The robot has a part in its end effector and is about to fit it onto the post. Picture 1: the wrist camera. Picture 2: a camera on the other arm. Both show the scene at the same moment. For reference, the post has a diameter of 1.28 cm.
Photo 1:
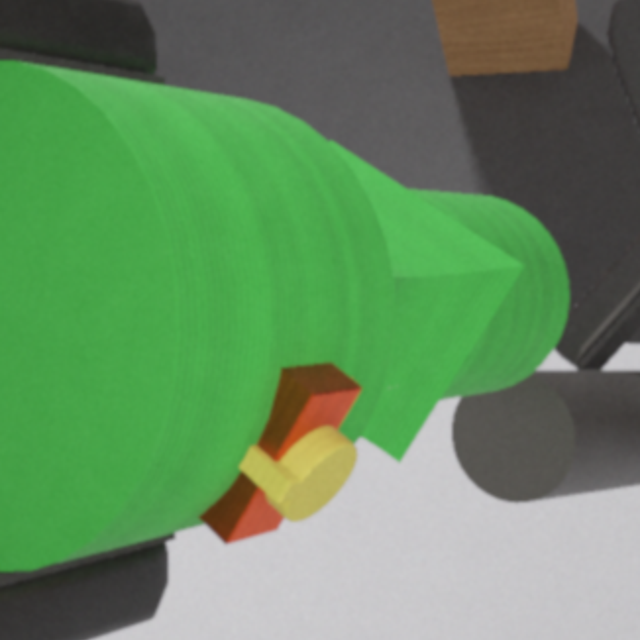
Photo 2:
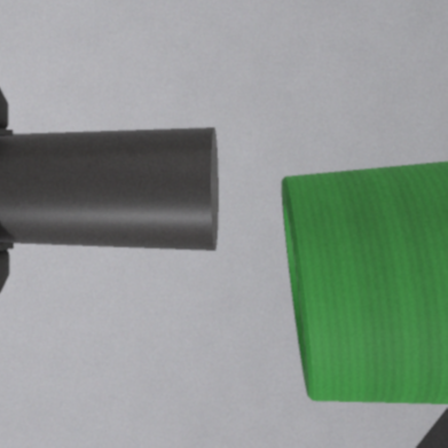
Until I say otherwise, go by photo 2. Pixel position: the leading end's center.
(294, 285)
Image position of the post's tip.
(215, 188)
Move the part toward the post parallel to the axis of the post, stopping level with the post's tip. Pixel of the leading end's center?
(208, 280)
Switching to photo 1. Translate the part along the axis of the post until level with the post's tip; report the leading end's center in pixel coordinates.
(507, 296)
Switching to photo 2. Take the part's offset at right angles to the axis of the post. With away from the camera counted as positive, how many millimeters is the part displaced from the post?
-10 mm
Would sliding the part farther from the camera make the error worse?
No
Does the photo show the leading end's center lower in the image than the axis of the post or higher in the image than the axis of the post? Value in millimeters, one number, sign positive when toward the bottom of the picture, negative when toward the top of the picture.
9
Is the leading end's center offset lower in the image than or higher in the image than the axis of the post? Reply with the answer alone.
lower
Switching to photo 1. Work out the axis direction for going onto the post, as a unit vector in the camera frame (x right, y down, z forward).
[0.76, 0.05, 0.65]
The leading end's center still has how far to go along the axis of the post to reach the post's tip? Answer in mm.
7 mm
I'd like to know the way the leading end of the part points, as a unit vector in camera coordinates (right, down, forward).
[0.71, -0.01, 0.71]
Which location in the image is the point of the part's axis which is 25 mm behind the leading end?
(325, 300)
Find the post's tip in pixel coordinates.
(510, 436)
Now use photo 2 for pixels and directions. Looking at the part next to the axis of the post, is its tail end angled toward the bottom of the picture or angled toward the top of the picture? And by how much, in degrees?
up, 6°
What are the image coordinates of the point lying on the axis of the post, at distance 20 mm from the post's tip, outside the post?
(447, 189)
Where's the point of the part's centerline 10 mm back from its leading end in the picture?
(434, 280)
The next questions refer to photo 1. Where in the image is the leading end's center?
(470, 293)
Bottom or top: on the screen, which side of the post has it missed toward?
top
